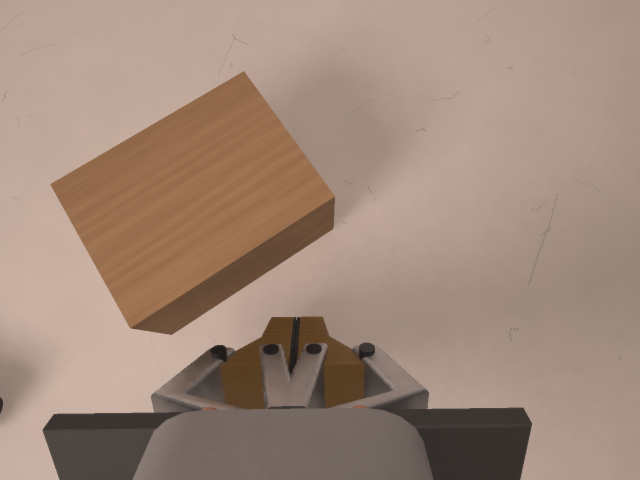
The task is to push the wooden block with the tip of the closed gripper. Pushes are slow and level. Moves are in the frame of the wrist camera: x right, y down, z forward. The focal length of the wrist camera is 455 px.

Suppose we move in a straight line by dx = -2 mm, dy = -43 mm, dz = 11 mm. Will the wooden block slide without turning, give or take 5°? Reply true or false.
false

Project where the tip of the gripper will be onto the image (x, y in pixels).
(294, 213)

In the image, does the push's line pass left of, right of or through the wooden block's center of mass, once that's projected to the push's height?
Right of it

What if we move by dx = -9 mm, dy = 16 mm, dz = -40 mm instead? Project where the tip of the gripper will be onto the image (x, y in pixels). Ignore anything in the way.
(255, 439)
